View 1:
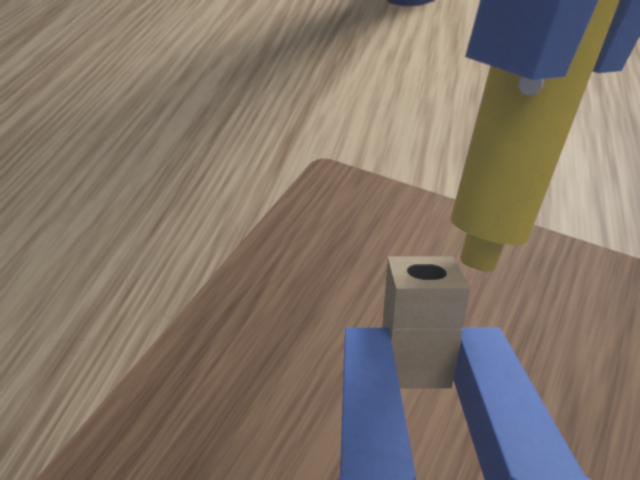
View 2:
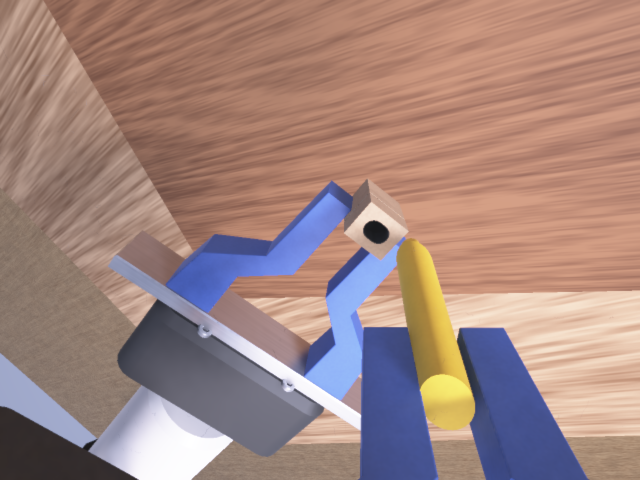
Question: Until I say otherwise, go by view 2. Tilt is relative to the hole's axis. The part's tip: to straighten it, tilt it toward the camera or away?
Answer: Away, by 6.2°.
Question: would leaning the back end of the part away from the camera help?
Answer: no
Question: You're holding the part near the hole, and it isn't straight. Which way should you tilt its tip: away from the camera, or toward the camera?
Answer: away
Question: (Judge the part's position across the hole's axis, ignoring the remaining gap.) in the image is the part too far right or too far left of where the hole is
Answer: too far right
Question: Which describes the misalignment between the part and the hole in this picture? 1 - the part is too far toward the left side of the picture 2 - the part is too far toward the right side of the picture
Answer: 2
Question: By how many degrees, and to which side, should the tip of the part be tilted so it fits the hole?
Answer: 2.0° to the left
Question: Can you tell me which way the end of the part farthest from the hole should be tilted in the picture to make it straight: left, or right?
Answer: Right
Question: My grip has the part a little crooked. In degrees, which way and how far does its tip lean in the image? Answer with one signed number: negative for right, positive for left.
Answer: -2.0°
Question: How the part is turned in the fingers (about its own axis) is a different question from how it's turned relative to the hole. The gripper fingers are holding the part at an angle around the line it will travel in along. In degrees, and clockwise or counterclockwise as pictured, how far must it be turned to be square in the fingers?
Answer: 21.9 degrees, clockwise
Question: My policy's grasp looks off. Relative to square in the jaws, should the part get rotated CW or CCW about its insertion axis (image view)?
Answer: CW
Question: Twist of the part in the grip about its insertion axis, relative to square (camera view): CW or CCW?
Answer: CCW
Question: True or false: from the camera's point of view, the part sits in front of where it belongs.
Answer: False
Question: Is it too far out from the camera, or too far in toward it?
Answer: Too far out from the camera, 6.6 mm.
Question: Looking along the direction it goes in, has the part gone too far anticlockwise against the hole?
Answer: No
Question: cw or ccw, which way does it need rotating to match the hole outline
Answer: ccw
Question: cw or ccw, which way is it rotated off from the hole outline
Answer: cw
